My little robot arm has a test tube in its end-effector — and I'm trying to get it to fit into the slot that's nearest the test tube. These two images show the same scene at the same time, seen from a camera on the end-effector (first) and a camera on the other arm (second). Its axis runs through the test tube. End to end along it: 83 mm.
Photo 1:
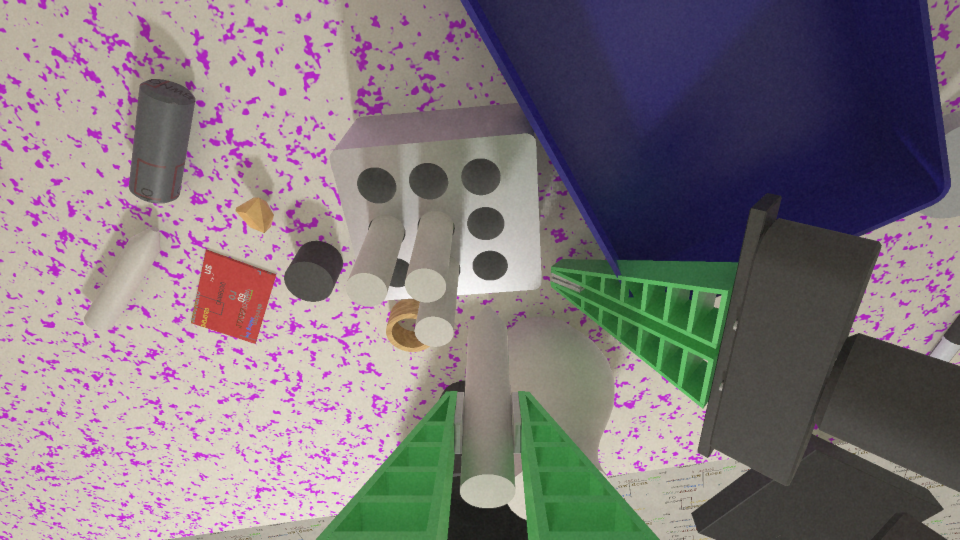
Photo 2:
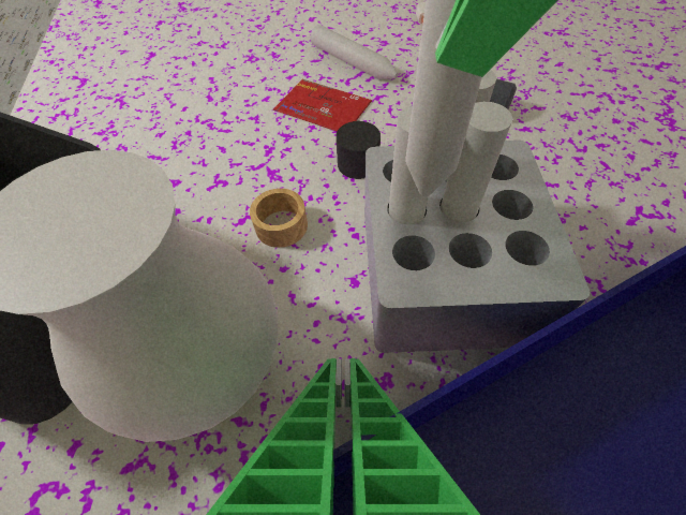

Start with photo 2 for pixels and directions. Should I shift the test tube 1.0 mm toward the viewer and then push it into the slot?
Yes. It's already straight, so go ahead.
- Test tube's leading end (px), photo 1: [487, 309]
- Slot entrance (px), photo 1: [490, 265]
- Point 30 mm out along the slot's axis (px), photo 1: [490, 304]
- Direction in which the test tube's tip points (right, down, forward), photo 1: [0.00, -0.53, 0.85]
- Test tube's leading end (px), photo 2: [425, 192]
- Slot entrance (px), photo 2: [413, 252]
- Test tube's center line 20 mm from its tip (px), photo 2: [434, 144]
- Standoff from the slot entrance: 33.9 mm
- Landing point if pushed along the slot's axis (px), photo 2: [413, 250]
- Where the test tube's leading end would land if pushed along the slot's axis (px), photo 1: [487, 265]
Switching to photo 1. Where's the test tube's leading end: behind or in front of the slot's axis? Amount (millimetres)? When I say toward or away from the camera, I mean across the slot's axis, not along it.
0.0 mm
